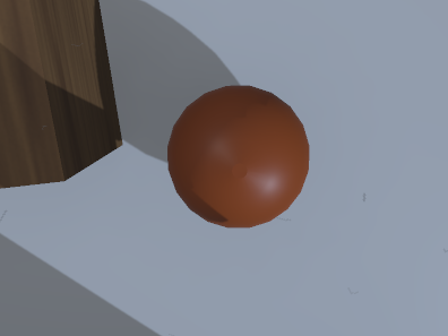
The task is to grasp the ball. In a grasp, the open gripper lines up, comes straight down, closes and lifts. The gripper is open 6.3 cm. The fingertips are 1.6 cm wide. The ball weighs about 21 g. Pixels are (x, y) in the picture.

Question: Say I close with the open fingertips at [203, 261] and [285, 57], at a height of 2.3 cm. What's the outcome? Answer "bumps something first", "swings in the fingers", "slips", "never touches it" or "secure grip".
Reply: secure grip
